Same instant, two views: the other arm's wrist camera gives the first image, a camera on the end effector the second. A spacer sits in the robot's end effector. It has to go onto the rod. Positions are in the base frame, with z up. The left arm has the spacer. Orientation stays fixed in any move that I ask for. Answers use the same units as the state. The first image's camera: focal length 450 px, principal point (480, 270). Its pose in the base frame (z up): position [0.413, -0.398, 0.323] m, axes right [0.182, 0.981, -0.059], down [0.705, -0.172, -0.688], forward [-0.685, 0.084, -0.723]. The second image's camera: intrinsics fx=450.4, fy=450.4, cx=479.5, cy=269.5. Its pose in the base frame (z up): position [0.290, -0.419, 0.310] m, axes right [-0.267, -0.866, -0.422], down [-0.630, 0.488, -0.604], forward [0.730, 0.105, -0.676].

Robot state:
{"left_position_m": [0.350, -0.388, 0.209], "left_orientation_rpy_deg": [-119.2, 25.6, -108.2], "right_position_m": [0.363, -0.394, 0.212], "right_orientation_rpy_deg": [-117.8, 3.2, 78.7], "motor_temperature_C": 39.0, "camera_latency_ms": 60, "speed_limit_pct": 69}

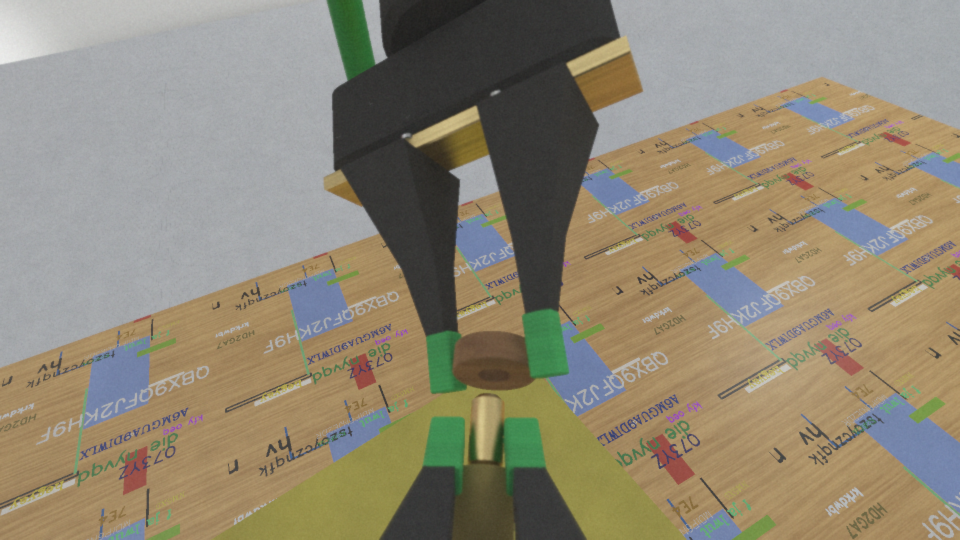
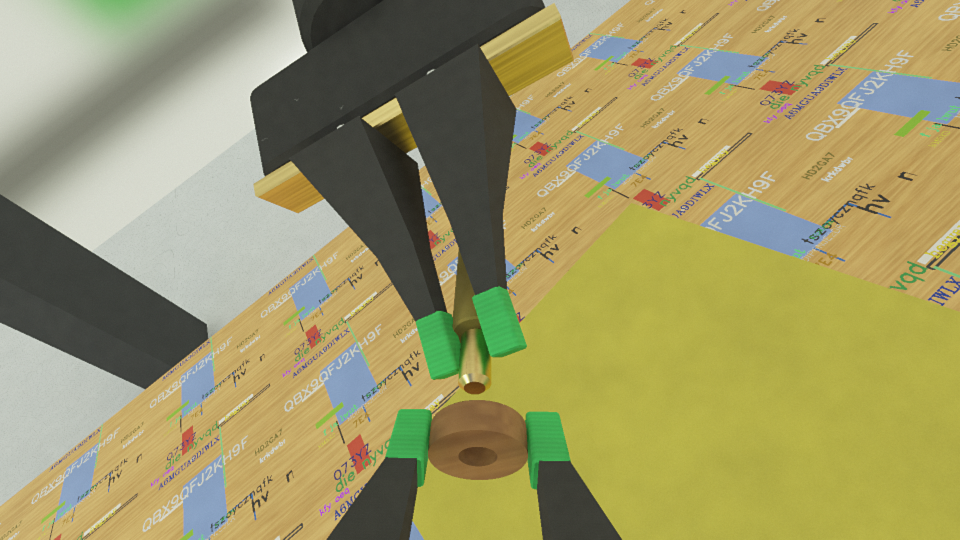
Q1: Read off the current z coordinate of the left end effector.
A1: 0.209

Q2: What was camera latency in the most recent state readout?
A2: 60 ms
